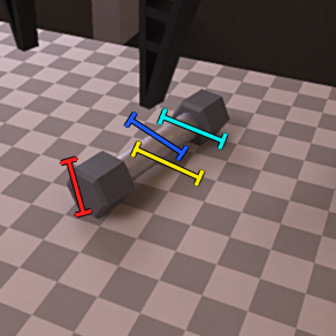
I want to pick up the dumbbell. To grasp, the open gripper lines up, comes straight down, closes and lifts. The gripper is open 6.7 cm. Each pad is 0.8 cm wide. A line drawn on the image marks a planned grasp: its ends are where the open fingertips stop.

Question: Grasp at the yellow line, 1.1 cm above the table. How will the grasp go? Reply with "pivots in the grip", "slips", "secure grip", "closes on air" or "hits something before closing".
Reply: secure grip
